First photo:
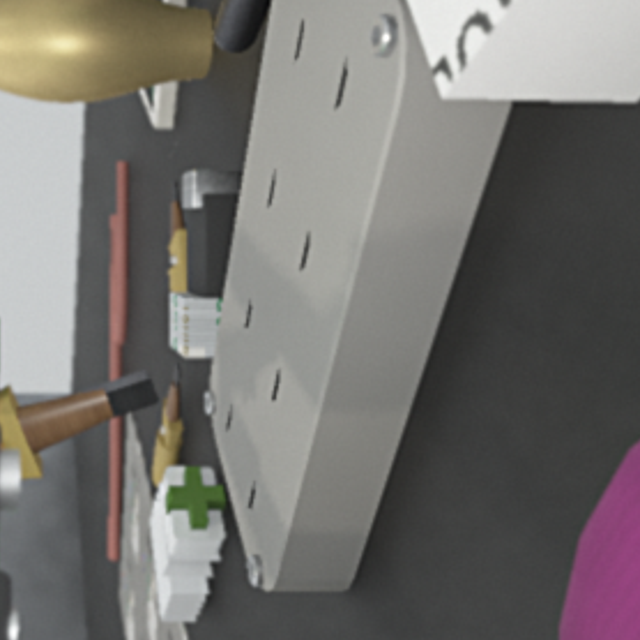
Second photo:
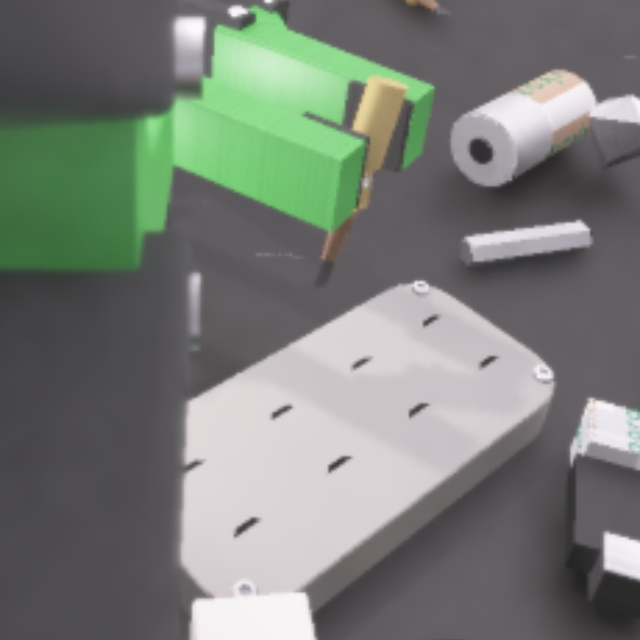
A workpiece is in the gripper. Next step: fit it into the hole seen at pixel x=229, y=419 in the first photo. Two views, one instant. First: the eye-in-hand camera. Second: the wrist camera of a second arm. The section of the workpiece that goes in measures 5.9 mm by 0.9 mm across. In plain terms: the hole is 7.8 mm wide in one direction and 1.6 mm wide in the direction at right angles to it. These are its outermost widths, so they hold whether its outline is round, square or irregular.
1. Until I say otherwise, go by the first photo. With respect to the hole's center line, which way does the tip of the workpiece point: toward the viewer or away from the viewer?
toward
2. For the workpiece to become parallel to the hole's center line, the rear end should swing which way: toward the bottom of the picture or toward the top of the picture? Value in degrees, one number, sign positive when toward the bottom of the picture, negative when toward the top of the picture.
-18
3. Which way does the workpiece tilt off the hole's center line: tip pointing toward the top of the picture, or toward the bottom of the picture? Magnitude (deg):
up, 18°
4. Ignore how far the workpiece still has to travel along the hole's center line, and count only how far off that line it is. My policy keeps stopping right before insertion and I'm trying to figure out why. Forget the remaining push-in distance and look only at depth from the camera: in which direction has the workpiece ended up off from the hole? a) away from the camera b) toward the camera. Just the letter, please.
b
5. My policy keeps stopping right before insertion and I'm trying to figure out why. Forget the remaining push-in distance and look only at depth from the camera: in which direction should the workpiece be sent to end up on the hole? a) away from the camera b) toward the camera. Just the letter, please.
a
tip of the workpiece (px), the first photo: [154, 387]
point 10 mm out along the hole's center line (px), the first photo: [178, 418]
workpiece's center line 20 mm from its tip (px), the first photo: [25, 430]
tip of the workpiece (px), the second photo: [319, 286]
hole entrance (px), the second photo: [487, 361]
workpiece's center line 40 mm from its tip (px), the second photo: [375, 122]
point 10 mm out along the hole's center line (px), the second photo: [496, 330]
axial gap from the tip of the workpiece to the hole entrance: 21.7 mm
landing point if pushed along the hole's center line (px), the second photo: [309, 355]
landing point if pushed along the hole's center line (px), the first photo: [302, 389]
